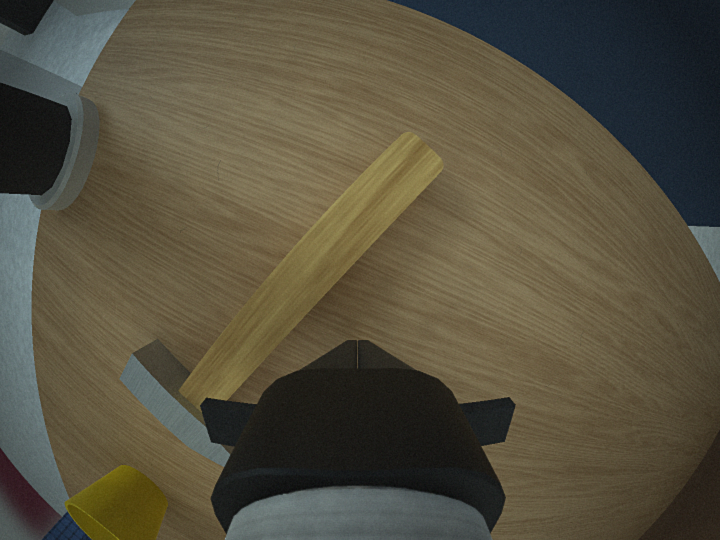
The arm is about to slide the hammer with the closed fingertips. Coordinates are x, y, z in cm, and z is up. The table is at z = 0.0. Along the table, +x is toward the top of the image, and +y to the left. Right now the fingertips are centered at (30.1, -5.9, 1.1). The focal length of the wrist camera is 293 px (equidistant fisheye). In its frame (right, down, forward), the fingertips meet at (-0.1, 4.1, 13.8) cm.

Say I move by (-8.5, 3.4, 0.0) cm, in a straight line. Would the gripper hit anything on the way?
No

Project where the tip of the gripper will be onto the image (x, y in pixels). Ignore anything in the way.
(302, 474)
